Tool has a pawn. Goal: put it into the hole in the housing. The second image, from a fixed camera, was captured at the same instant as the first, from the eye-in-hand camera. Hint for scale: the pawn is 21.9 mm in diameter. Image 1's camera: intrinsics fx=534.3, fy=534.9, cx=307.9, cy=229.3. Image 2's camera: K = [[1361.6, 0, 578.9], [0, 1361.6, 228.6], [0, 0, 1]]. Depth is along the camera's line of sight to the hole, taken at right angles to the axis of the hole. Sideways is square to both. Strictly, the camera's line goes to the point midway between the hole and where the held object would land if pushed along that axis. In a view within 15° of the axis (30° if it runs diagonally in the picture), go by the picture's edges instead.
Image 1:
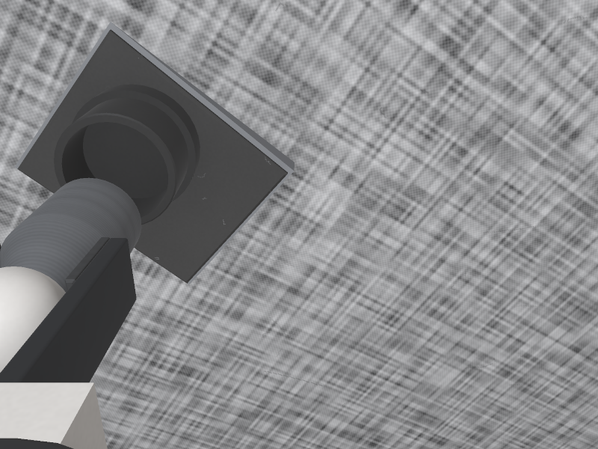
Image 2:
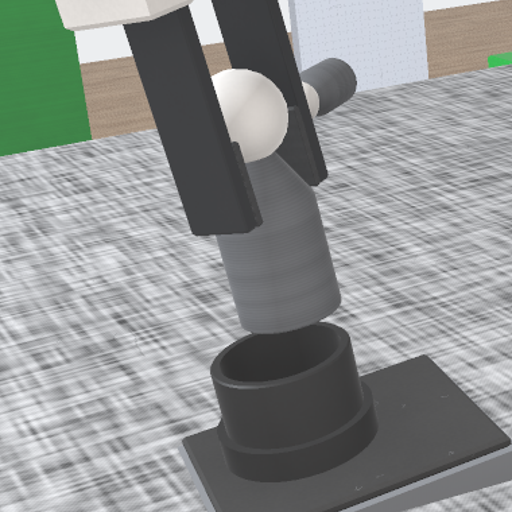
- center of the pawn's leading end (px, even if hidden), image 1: (96, 219)
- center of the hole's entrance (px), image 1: (115, 173)
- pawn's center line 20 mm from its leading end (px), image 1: (65, 258)
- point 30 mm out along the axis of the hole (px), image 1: (68, 227)
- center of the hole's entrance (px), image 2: (280, 352)
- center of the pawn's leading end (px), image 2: (292, 313)
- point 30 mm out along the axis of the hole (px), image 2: (248, 227)
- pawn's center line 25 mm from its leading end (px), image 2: (262, 204)
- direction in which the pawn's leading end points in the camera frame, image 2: [0.18, 0.93, 0.32]
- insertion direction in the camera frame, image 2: [0.14, 0.92, 0.37]
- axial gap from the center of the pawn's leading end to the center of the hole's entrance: 11.2 mm
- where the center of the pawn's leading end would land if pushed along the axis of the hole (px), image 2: (303, 359)
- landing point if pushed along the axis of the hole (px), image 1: (111, 200)

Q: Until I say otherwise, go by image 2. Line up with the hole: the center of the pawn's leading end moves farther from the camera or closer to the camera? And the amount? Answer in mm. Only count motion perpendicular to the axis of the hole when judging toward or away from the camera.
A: 6.6 mm farther

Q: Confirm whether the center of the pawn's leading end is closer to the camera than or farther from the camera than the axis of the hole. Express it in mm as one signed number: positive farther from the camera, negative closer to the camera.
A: -6.6

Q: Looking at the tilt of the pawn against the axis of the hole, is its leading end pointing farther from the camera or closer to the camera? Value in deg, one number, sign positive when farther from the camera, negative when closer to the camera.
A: -3

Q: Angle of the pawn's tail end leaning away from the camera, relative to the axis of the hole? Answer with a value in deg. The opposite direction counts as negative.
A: 3

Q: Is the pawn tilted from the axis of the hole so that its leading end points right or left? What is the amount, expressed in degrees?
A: 1° right

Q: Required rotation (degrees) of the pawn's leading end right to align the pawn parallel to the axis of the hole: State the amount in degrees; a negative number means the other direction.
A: -1

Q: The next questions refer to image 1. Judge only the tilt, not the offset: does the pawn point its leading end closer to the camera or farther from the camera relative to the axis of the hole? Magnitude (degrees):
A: 3° farther
